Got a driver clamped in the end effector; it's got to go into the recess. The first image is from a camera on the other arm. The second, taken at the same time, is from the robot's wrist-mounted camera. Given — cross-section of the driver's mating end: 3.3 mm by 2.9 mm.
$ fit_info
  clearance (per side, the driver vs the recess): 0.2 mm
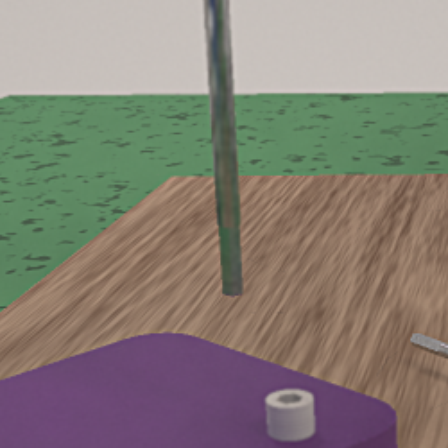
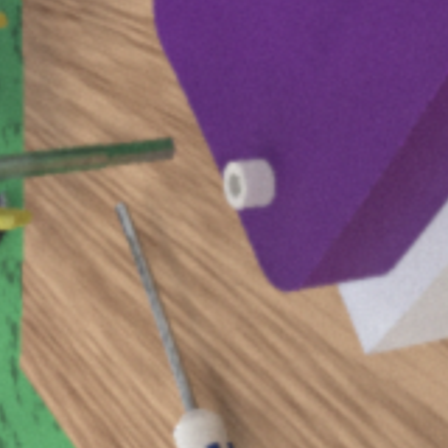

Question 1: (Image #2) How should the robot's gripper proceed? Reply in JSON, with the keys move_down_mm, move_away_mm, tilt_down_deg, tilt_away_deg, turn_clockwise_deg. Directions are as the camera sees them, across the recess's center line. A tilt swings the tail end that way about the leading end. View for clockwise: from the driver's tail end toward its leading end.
{"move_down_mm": 6.0, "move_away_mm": 7.7, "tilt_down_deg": -1, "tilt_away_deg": -3, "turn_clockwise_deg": 17}
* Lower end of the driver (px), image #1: (233, 292)
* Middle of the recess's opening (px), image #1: (289, 398)
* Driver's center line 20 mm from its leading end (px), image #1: (224, 151)
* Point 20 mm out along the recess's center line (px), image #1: (281, 259)
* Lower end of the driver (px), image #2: (171, 147)
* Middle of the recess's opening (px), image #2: (234, 185)
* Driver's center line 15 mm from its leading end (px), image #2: (66, 160)
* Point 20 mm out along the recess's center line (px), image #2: (110, 200)
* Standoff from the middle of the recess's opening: 13.6 mm
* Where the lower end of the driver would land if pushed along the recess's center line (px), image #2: (256, 138)
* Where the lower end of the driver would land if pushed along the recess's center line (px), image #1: (239, 383)
